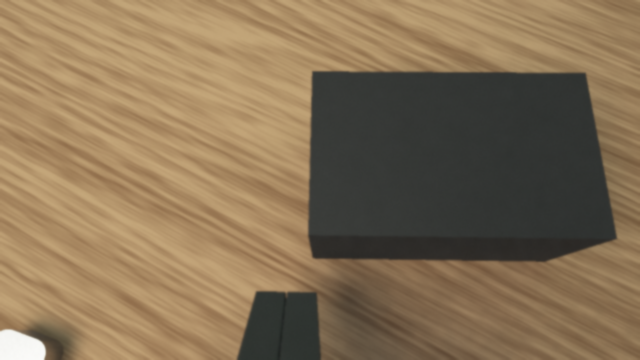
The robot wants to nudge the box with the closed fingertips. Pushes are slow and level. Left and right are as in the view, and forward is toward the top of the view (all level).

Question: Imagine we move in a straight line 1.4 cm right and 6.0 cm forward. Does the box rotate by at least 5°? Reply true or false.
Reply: true
